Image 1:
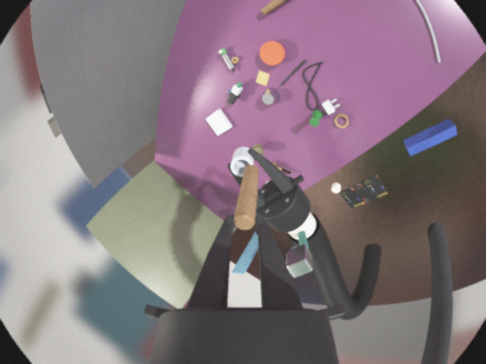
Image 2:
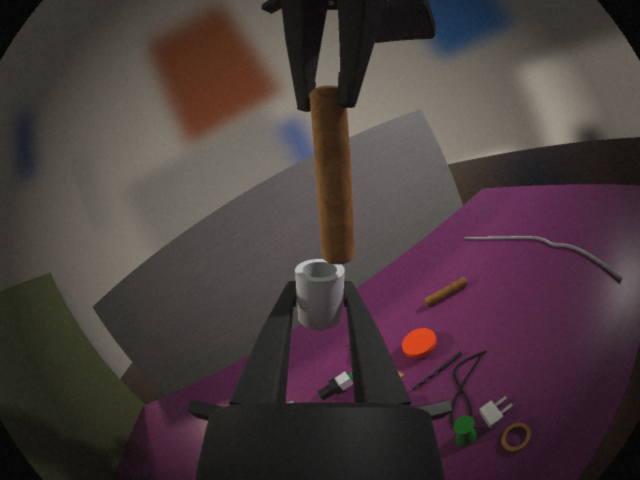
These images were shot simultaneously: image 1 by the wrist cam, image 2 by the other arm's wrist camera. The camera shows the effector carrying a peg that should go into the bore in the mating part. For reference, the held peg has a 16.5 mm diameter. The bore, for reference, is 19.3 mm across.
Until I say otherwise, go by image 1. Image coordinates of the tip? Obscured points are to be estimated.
(251, 170)
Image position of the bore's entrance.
(242, 166)
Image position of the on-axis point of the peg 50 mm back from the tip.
(247, 197)
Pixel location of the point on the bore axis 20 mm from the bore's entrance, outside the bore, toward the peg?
(240, 174)
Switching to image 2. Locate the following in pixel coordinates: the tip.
(338, 259)
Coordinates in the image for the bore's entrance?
(319, 269)
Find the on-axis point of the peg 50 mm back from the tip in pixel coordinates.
(332, 158)
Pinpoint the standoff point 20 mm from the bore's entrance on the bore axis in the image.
(319, 235)
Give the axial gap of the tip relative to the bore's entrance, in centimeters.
0.92 cm
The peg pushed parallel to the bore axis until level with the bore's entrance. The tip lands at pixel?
(337, 274)
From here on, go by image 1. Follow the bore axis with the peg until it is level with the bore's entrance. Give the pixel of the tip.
(251, 166)
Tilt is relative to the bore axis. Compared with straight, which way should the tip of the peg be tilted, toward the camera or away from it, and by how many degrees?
Away from the camera, 2°
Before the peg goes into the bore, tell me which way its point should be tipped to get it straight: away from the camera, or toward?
Away
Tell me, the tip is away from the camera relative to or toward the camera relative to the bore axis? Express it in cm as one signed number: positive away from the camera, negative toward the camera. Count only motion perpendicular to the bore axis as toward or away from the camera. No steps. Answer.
-0.12
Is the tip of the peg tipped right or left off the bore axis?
right
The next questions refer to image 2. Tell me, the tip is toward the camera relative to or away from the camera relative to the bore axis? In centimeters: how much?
toward, 0.65 cm
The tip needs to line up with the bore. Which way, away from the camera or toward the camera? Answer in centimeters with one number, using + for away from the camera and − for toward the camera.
+0.65
